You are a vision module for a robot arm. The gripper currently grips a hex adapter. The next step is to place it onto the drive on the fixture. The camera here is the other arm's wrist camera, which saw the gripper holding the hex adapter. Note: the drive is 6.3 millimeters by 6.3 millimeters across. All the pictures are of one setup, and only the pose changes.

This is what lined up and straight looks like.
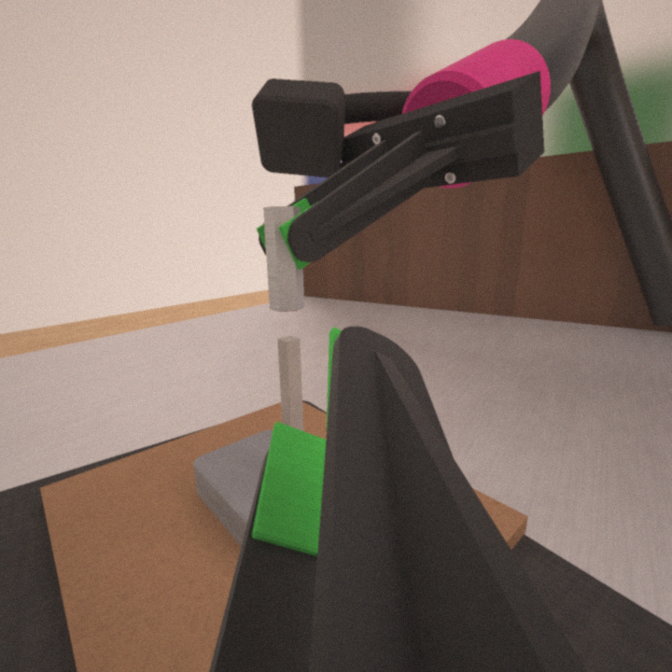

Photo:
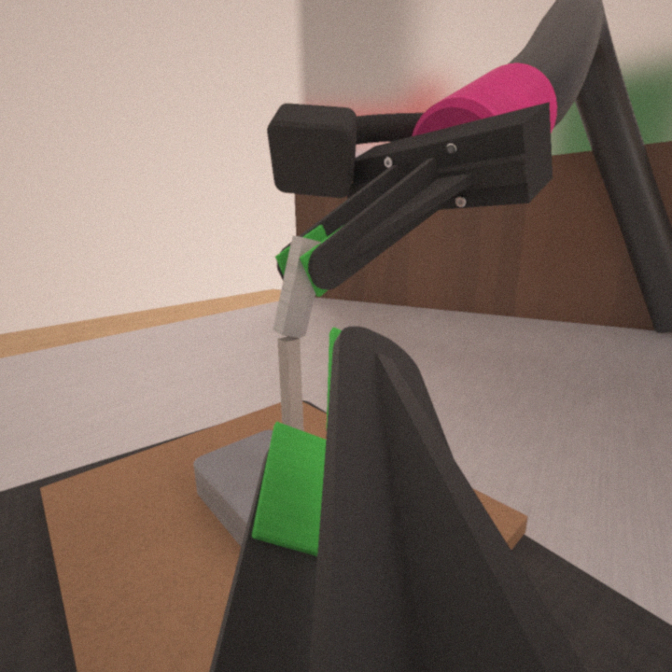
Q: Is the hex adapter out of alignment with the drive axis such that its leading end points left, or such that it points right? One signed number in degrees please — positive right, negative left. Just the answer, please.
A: -15
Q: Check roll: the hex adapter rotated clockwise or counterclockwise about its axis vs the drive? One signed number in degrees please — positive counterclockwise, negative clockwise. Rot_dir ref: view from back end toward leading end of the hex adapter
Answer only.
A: 0
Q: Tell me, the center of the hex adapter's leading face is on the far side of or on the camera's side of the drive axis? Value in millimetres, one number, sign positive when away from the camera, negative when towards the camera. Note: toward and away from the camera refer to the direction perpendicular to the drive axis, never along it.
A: +2
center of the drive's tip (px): (288, 338)

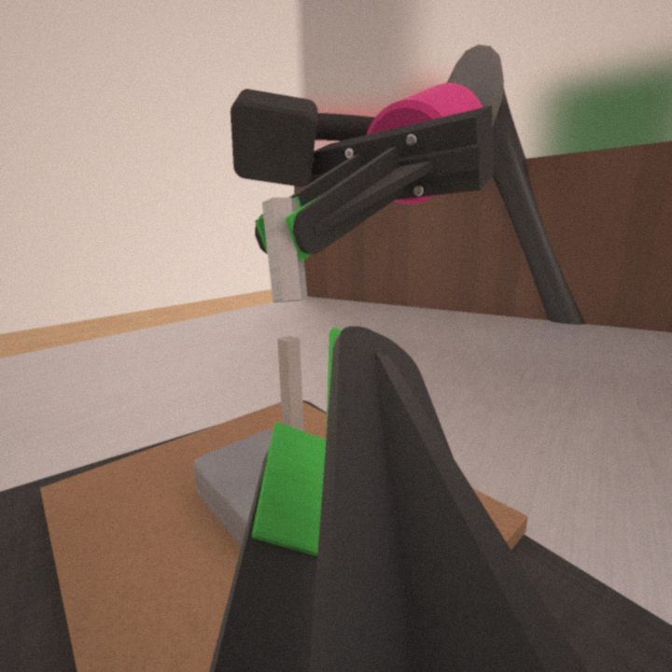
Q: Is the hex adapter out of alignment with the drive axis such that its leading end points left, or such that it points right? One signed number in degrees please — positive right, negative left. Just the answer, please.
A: +3
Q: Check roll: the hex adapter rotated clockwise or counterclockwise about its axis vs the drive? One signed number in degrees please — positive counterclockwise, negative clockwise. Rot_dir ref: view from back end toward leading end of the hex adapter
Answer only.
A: +3
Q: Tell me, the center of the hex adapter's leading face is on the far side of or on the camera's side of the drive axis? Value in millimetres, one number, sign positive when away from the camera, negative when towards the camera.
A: -1
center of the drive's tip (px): (288, 338)
